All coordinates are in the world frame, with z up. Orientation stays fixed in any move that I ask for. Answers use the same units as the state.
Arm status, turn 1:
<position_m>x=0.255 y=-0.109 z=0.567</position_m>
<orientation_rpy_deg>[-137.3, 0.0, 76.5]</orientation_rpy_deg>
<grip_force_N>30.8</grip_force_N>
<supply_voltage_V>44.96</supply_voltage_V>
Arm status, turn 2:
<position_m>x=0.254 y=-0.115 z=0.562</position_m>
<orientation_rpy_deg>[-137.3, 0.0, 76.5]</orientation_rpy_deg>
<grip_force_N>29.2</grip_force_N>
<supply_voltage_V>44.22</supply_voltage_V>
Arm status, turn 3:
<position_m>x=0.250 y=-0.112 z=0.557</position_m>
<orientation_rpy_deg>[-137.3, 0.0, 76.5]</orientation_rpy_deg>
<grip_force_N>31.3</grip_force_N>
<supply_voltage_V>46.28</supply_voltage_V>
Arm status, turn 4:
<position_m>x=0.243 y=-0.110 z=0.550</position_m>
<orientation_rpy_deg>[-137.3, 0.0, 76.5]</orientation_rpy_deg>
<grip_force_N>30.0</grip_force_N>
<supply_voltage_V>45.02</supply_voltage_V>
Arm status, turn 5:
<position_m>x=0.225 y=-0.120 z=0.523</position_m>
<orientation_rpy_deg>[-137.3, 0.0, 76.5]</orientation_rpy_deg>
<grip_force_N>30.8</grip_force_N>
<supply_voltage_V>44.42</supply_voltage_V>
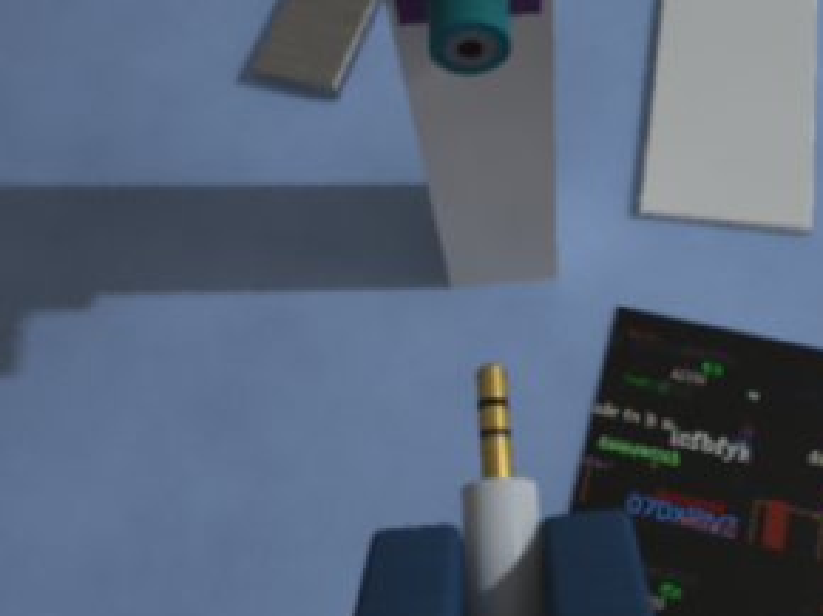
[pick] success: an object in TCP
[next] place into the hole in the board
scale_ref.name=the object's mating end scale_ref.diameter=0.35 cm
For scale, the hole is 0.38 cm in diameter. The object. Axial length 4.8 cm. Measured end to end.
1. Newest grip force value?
30.8 N

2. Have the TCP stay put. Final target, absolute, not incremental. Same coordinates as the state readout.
x=0.225 y=-0.120 z=0.523

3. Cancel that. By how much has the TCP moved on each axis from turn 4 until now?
x=-0.018 y=-0.010 z=-0.027
